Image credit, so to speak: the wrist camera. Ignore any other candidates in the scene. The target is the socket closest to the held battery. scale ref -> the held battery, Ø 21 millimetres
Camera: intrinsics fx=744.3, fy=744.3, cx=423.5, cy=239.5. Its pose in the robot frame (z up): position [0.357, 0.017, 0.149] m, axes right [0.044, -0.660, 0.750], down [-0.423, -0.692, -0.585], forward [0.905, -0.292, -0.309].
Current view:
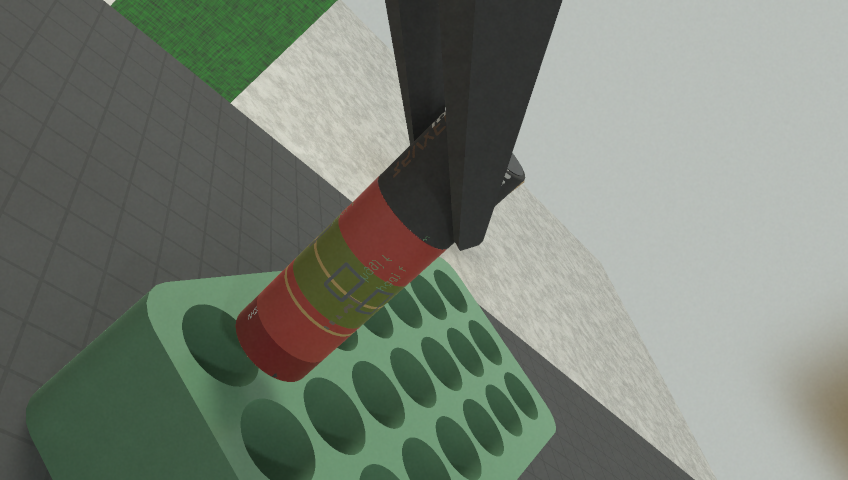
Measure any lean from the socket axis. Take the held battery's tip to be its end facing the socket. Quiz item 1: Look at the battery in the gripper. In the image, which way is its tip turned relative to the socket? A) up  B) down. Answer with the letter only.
B
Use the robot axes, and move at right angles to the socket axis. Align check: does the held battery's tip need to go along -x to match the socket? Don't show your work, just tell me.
no
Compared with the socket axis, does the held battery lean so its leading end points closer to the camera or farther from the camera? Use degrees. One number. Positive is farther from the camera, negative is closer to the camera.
2
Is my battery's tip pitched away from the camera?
Yes.
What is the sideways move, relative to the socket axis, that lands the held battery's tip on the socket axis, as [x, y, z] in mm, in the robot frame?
[0.8, 7.4, 0.0]
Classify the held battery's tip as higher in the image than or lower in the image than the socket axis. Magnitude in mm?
lower, 7.4 mm
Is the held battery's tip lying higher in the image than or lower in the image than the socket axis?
lower
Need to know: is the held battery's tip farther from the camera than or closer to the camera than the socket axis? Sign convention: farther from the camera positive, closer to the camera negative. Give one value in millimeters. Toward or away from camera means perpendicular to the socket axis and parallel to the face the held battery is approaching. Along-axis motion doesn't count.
1.3
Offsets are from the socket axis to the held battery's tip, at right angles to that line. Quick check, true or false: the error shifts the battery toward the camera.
False
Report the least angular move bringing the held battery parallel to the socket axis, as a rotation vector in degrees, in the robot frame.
[5, 1, 0]
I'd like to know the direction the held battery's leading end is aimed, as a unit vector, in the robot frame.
[0.01, -0.08, -1.00]
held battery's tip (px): (272, 344)
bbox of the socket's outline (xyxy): [182, 304, 258, 386]
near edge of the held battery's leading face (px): (251, 362)
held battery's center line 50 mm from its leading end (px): (421, 204)
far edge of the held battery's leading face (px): (290, 328)
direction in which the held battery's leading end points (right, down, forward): [-0.69, 0.63, 0.34]
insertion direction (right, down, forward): [-0.75, 0.58, 0.31]
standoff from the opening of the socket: 9.5 mm
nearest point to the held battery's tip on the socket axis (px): (249, 322)
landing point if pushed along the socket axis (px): (244, 366)
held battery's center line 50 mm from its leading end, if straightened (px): (434, 216)
